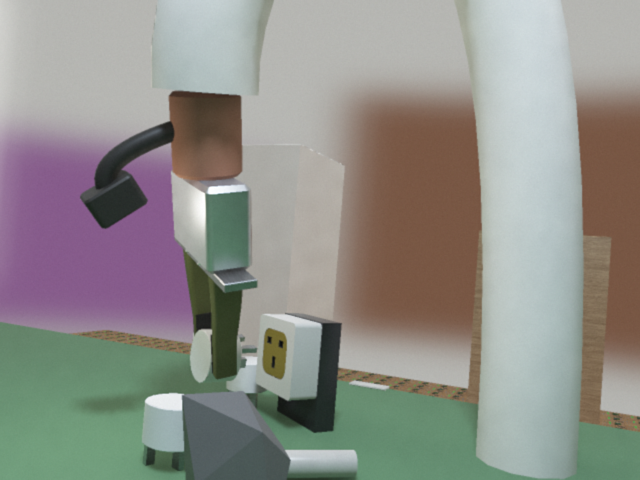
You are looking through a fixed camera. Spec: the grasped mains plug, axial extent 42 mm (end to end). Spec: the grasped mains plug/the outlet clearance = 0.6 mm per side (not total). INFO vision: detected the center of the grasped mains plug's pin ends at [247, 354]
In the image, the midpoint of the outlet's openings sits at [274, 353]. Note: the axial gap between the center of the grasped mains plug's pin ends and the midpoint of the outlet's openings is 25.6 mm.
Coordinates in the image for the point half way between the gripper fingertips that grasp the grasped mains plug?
[214, 359]
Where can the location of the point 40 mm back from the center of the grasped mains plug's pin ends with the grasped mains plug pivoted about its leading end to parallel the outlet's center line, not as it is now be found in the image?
[200, 354]
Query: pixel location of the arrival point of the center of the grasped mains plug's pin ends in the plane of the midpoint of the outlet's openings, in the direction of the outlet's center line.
[275, 353]
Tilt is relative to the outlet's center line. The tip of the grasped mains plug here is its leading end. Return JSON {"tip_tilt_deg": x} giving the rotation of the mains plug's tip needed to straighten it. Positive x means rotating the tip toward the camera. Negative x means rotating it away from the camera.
{"tip_tilt_deg": 5}
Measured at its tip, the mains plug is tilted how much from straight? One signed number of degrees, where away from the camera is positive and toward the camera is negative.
+5°
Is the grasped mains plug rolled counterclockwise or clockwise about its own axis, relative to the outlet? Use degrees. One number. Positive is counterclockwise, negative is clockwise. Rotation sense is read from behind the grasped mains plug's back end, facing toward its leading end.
-14
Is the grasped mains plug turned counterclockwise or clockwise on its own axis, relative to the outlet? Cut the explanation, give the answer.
clockwise
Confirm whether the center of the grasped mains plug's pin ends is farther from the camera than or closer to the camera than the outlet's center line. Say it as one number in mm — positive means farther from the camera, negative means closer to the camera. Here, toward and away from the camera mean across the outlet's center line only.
-1.9
